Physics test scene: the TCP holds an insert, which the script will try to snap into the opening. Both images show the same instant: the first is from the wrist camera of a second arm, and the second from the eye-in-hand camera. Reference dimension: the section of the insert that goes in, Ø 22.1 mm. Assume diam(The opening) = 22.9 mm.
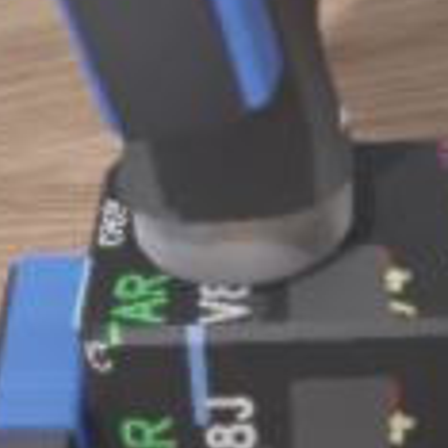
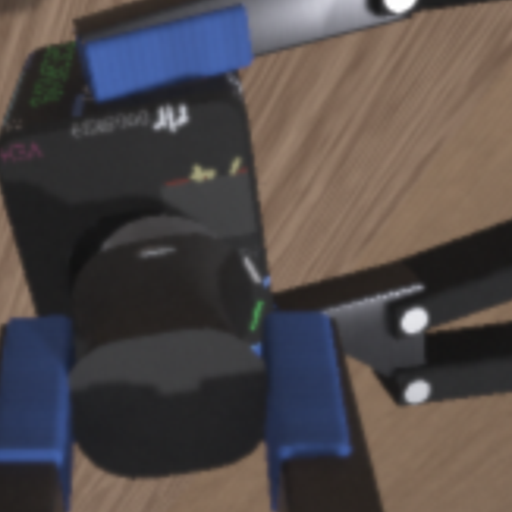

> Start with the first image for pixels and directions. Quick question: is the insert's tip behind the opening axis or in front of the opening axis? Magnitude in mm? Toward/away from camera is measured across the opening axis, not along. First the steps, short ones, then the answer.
The first image: tip at (244, 228), opening at (240, 219)
The second image: tip at (162, 277), opening at (139, 281)
Let g be the gap along the axis, d the offset away from the first image's camera, and s the offset to the right in the first image
s ≈ 0.4 mm
In the first image it looks -0.9 mm out along the axis: 0.86 g + 0.51 d = -0.9
In the second image it looks 3.6 mm across the axis (right is positive): -0.96 d - 0.27 s = 3.6
Solving: g = 1.2 mm, d = -3.9 mm
So: In front, 3.9 mm

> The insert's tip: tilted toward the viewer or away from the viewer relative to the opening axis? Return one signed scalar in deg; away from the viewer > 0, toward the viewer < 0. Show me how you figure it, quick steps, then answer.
If it were straight, the insert would be seen about 59° from end-on
It's seen about 59° from end-on
Its back end leans 59 - 59 = 0°
So: 0

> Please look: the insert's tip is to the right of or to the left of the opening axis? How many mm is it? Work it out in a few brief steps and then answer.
Tip at (244, 228), opening at (240, 219)
Gap along the axis ≈ 1.2 mm
Pushed straight in, it lands at (245, 238)
Its miss has a component of 3.7 px to the right
Scale that way ≈ 9.55 px/mm
Offset = 3.7 / 9.55 = 0.4 mm
So: Right, 0.4 mm

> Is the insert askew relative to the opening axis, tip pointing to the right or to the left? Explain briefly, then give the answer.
Tip at (244, 228)
10 mm back along its center line: (234, 140)
If it were straight, that would be at (239, 139)
The difference has a component of 4.7 px to the left
At about 10.23 px/mm, that's 4.7 / 10.23 = 0.5 mm
Its back end leans asin(0.5 / 10) = 3° that way, so its tip points to the right
So: Right
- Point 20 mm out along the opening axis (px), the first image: (229, 36)
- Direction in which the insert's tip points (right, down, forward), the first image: [0.08, 0.75, 0.65]
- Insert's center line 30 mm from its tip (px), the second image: (168, 389)
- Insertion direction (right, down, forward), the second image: [0.01, -0.59, 0.81]
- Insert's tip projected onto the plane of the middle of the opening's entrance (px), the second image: (162, 274)

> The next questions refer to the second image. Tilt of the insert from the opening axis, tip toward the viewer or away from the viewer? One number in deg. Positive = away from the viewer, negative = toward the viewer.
-2

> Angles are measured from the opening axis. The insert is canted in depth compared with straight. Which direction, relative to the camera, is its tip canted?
Toward the camera
